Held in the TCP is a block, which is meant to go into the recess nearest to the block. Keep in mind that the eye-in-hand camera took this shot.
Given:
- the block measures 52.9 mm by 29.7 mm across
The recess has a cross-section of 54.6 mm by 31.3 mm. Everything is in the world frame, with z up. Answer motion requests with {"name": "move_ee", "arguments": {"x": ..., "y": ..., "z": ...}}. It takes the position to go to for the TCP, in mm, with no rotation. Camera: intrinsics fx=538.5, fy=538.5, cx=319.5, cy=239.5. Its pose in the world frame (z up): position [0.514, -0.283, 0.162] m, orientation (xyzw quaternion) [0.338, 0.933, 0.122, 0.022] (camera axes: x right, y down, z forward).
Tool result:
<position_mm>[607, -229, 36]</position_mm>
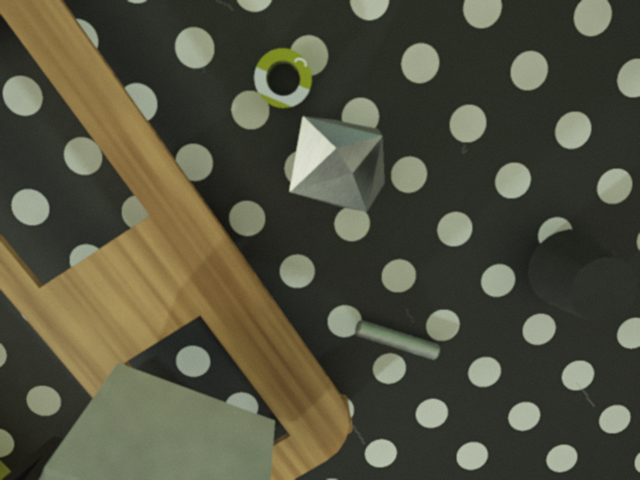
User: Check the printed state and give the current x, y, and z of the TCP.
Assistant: [607, -229, 36]

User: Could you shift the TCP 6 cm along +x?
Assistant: {"name": "move_ee", "arguments": {"x": 667, "y": -229, "z": 36}}
